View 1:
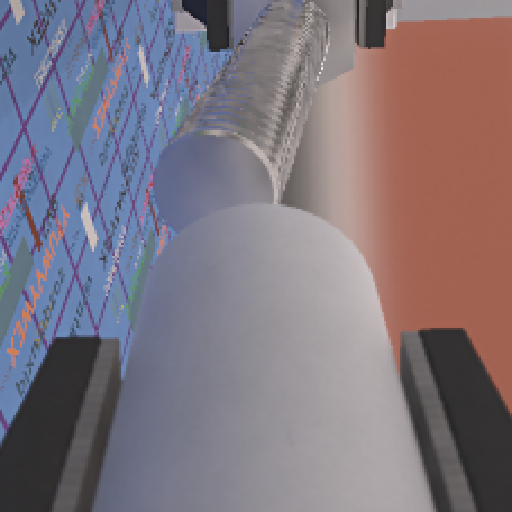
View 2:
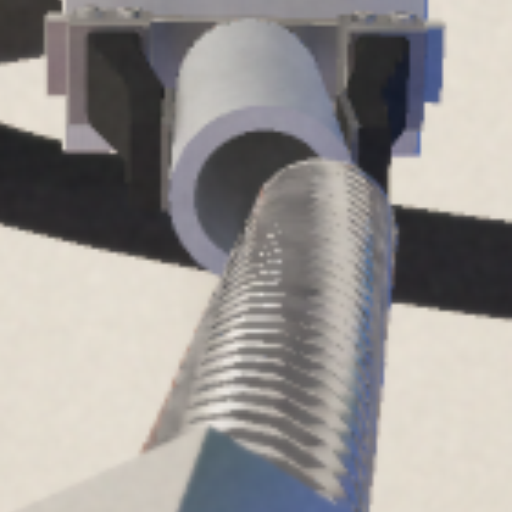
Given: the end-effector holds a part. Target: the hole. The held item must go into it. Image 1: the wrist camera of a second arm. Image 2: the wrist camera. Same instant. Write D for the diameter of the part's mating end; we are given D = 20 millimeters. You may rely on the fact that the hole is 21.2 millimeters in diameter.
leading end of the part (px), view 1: [214, 191]
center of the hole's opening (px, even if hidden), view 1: [260, 312]
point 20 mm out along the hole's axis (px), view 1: [259, 239]
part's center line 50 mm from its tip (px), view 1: [263, 91]
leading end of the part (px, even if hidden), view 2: [323, 227]
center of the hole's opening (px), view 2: [263, 197]
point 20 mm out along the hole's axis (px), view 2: [269, 240]
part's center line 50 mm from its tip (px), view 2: [283, 375]
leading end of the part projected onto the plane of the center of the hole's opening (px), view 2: [308, 170]
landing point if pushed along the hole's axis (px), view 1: [204, 281]
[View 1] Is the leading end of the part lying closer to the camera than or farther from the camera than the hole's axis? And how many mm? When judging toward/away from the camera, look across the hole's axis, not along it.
closer, 4.0 mm
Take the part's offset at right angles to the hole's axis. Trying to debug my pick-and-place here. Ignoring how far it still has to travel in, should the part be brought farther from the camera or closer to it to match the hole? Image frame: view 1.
Farther
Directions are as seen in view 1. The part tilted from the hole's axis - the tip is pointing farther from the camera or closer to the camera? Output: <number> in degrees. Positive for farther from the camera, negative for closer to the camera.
1.3
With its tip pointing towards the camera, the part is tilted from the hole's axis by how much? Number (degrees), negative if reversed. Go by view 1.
-1.3
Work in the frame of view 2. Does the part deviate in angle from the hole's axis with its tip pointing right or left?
right
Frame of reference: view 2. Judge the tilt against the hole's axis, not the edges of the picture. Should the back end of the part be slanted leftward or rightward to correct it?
It should be slanted rightward.
